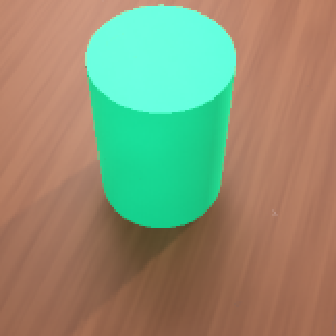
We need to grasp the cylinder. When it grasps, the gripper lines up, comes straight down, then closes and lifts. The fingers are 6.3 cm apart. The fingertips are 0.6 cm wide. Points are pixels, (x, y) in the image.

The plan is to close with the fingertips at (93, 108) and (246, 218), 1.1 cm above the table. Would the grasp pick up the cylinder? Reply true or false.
true
